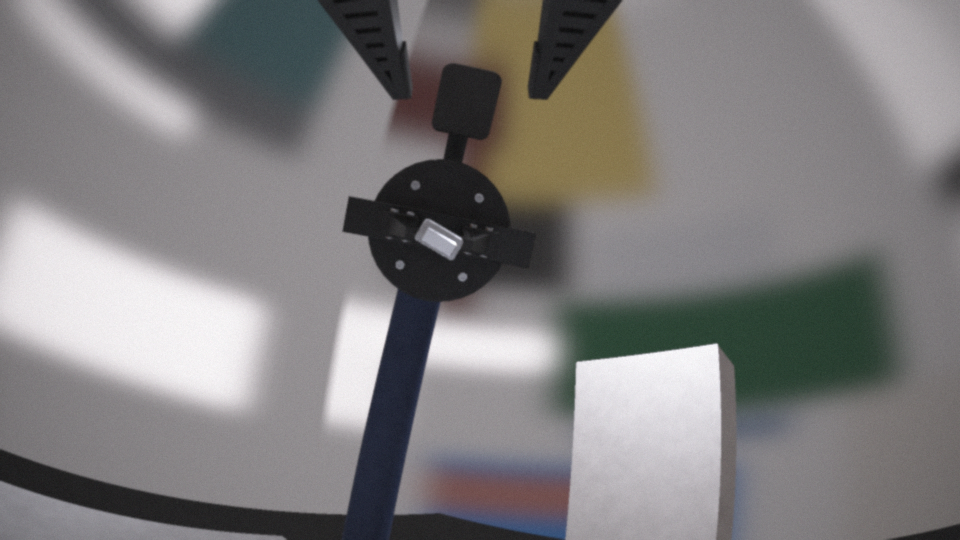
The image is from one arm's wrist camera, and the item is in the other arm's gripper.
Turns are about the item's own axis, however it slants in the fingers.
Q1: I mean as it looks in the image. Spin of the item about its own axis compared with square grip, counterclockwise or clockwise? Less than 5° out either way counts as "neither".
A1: clockwise
